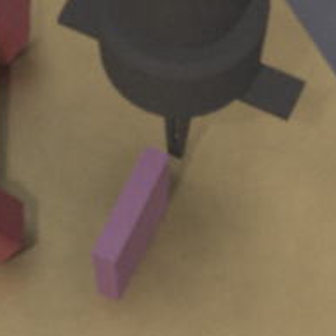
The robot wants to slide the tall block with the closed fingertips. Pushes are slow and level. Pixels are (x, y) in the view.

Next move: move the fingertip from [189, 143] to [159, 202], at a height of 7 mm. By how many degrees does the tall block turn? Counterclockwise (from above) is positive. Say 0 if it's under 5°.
0
